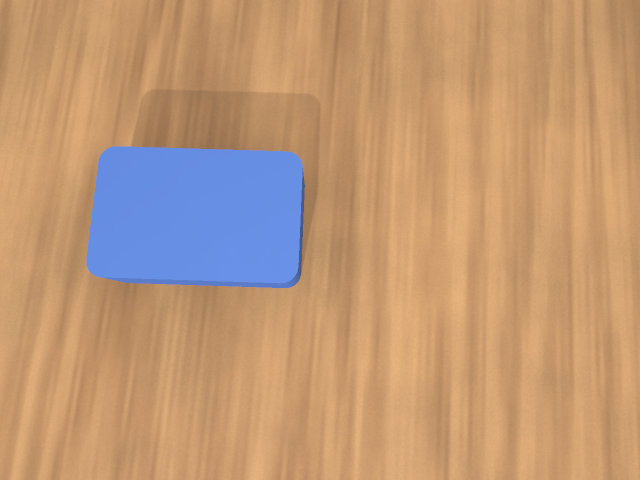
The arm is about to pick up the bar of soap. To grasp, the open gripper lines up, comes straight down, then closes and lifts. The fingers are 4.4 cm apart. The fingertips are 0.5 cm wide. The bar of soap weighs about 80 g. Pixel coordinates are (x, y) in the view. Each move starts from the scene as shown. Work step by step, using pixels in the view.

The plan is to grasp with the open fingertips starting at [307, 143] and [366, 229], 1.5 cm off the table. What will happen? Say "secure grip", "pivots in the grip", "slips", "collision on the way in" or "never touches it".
Way in: clear.
Between the pads: nothing. They close 0.5 cm to the side of it.
Answer: never touches it

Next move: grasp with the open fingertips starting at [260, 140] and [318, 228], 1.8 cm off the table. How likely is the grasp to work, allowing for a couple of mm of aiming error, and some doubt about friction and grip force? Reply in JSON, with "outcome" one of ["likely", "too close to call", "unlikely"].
Way in: clear.
The fingers overlap it by 0.6 cm from their tips.
They meet a corner or a slope.
That's too steep for friction to hold.
Answer: {"outcome": "unlikely"}
